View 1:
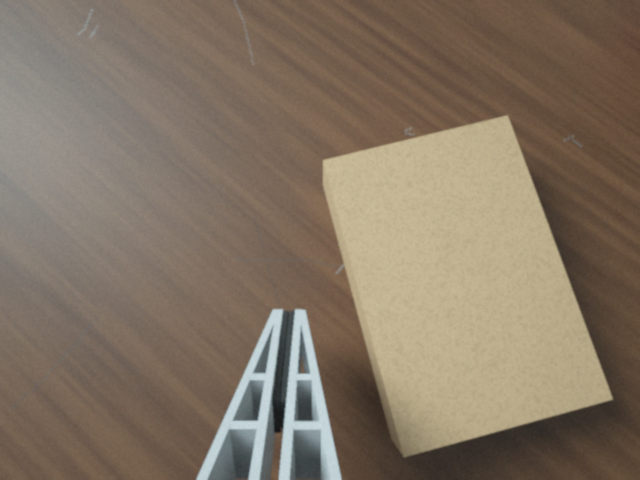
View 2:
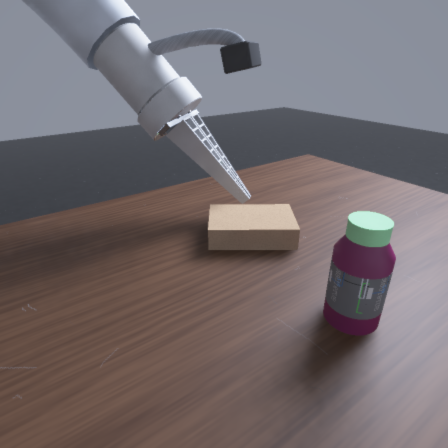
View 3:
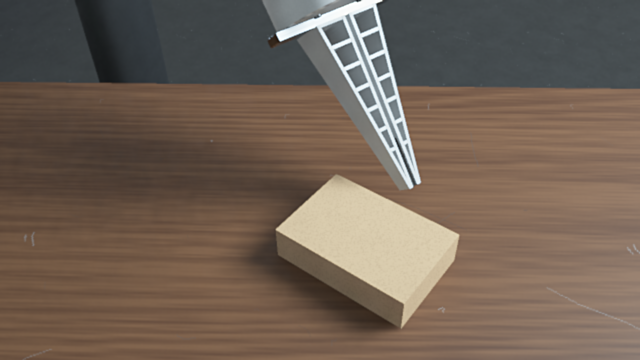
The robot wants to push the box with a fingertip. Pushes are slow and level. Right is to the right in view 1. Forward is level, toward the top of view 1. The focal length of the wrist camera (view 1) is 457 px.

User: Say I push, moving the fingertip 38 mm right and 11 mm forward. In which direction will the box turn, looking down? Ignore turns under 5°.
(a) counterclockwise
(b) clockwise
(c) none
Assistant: c

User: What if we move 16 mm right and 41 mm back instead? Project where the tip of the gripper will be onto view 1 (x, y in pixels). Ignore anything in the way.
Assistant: (342, 469)

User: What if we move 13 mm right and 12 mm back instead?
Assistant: (331, 364)

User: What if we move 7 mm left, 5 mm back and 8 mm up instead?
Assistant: (262, 341)

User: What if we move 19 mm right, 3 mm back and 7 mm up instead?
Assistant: (353, 333)

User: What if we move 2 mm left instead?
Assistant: (283, 324)

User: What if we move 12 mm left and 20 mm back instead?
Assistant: (248, 392)
